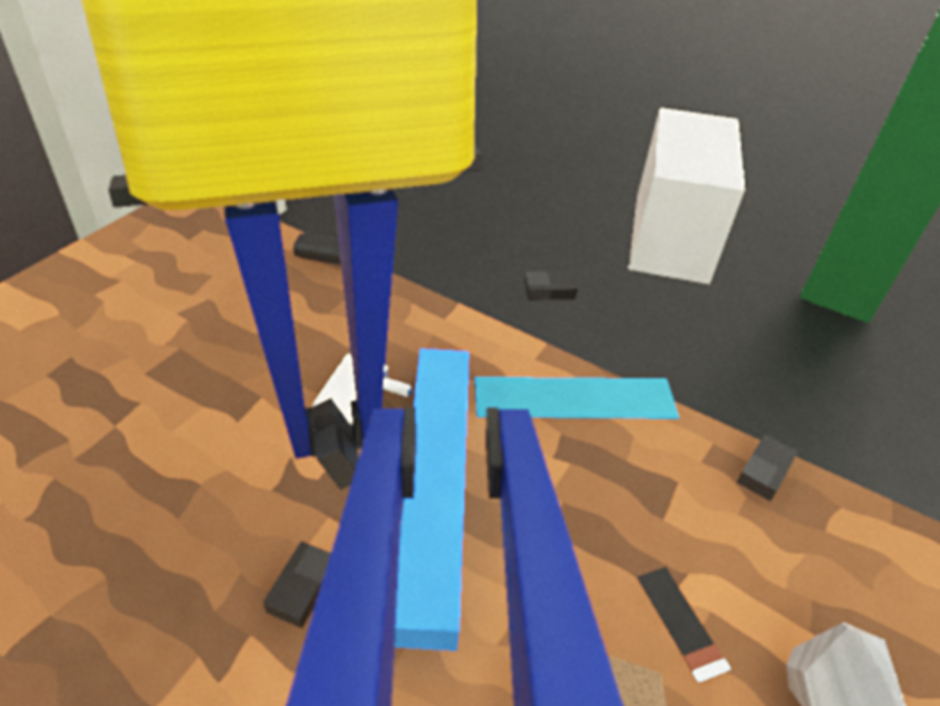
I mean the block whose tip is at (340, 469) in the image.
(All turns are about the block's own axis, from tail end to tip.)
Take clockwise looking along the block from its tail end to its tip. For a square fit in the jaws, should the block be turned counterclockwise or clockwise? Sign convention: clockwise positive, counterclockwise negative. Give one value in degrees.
-24

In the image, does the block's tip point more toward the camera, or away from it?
toward

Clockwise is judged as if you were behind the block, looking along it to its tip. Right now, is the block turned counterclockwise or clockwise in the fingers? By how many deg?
clockwise, 24°
